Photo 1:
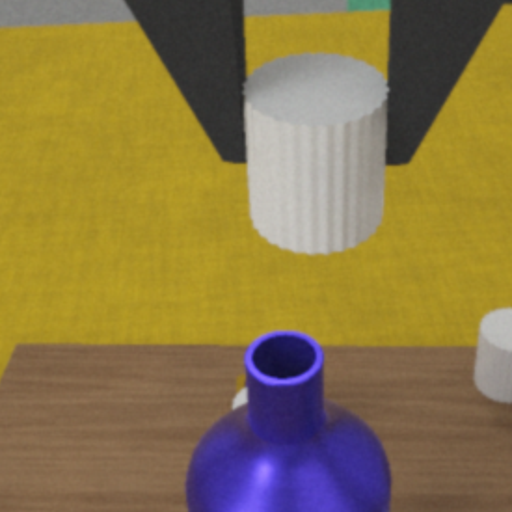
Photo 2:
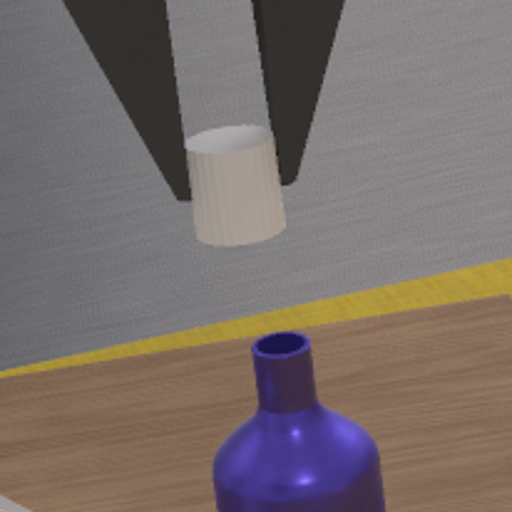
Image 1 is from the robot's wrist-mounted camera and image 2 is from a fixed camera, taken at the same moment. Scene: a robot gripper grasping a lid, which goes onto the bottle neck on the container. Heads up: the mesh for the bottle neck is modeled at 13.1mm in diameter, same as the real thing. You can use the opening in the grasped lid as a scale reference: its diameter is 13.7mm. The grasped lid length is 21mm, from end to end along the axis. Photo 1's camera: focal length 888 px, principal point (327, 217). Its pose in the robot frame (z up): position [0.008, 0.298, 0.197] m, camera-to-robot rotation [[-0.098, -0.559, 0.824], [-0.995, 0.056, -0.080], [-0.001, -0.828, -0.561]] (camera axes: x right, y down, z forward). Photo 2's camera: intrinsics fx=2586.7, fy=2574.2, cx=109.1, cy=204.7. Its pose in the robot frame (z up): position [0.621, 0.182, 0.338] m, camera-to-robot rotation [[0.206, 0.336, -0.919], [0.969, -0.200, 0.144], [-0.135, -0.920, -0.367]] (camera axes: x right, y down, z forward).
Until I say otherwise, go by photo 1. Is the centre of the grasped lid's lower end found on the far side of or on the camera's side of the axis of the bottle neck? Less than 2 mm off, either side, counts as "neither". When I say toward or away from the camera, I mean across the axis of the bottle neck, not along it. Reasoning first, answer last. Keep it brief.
Photo 1: bottom at (316, 211), bottle neck at (284, 356)
Photo 2: bottom at (240, 230), bottle neck at (280, 344)
Let g be the gap along the axis, d the offset away from photo 1's camera, and s the offset to the right in photo 1
s ≈ 5.6 mm
In photo 1 it looks 20.9 mm out along the axis: 0.73 g + 0.68 d - 0.02 s = 20.9
In photo 2 it looks 25.3 mm out along the axis: 0.91 g - 0.42 d - 0.07 s = 25.3
Solving: g = 28.4 mm, d = 0.4 mm
Final answer: neither
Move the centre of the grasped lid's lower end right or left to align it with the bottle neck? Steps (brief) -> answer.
Bottom at (316, 211), bottle neck at (284, 356)
Gap along the axis ≈ 28.5 mm
Pushed straight on, it lands at (318, 354)
Its miss has a component of 34.1 px right
Scale that way ≈ 6.05 px/mm
Offset = 34.1 / 6.05 = 5.6 mm
Final answer: Left
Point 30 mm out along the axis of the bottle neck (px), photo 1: (278, 204)
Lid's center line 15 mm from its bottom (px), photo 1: (316, 125)
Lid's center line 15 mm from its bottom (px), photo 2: (231, 165)
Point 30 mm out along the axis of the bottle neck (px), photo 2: (265, 219)
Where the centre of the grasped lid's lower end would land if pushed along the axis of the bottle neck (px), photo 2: (256, 349)
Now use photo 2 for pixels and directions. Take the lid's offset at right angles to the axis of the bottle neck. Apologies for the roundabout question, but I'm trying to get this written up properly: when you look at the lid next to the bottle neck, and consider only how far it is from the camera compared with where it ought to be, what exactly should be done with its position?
Move it farther from the camera
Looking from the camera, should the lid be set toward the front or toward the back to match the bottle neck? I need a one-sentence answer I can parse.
It should be set toward the back.
